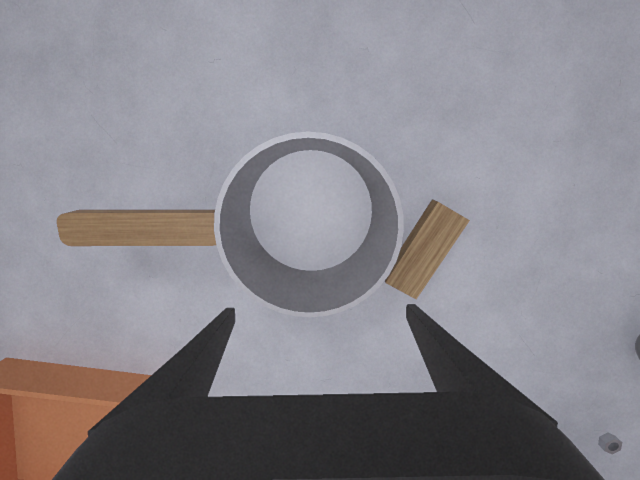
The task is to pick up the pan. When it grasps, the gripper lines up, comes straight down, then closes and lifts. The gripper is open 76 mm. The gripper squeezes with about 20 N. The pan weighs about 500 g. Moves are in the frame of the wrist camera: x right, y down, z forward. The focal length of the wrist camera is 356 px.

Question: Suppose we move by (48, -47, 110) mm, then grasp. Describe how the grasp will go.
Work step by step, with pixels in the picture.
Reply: Open fingertips: (333, 220) and (434, 219)
Their height above the table: 29 mm
Way in: clear.
The fingers overlap it by 41 mm from their tips.
Width at the pads: 8 mm
Once gripped, the pads press on it about 5° from head-on.
Weight: about 500 g
Center of mass: (301, 218), 63 mm horizontally from the middle of where it's gripped
The pads can hold that.
Answer: It's held firmly, and lifts cleanly.

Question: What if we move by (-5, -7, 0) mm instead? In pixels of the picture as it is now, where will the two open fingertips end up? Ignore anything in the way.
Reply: (223, 298) and (393, 295)

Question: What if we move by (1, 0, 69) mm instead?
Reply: (263, 291) and (382, 289)

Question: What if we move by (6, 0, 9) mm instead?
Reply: (253, 309) and (414, 306)

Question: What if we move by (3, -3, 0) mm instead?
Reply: (241, 306) and (411, 303)

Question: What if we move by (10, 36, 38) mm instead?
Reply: (270, 365) and (407, 362)

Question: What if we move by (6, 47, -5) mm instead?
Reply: (246, 424) and (422, 420)

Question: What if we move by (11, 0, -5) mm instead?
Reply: (258, 316) and (434, 312)

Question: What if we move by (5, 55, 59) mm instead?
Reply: (266, 383) and (390, 381)
